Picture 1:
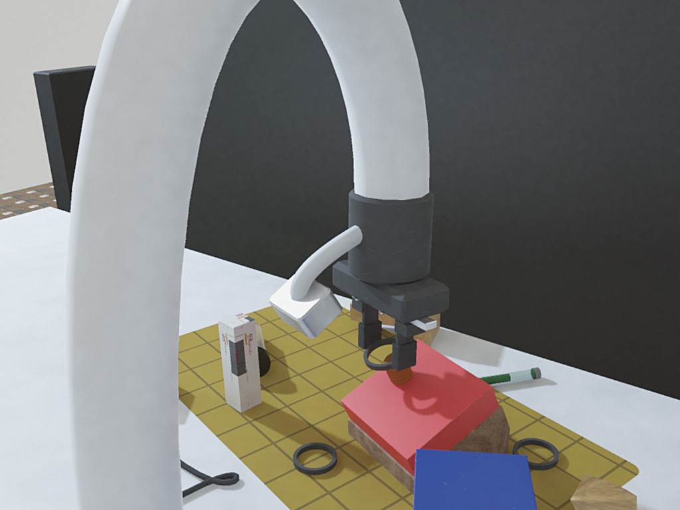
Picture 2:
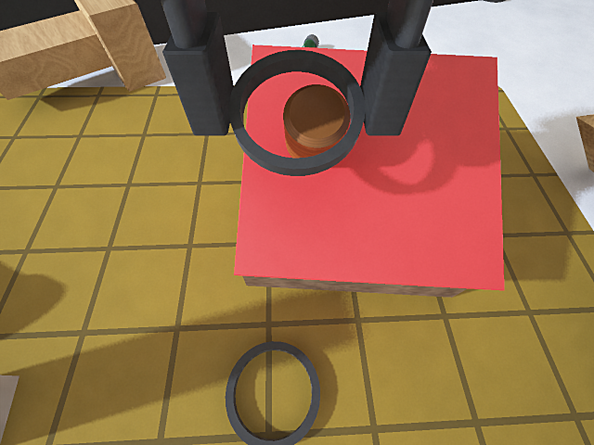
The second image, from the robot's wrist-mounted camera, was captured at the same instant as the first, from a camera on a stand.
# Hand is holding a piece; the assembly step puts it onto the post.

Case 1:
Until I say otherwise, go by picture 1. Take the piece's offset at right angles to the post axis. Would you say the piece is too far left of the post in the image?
Yes
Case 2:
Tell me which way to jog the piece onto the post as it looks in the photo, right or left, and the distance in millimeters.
Right, 4.9 millimeters
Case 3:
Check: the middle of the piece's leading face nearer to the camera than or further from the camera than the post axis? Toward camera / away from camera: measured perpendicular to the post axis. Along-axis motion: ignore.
Further
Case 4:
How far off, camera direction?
4.4 mm too far from the camera.
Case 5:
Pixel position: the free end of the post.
[393, 359]
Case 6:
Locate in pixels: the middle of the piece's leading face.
[386, 356]
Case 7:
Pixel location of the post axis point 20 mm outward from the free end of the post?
[385, 342]
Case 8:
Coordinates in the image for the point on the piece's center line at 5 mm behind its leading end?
[384, 351]
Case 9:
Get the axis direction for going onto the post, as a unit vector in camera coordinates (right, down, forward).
[0.36, 0.78, 0.52]
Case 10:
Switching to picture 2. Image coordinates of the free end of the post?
[317, 112]
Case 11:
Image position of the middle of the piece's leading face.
[296, 116]
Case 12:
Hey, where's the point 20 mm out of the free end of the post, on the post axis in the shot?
[323, 68]
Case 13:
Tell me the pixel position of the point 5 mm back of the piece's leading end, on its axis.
[296, 106]
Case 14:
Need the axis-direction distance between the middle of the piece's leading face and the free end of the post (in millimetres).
2.4 mm
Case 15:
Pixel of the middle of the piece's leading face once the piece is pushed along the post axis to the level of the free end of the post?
[297, 120]
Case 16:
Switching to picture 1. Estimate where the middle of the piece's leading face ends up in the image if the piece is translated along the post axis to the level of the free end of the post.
[386, 358]
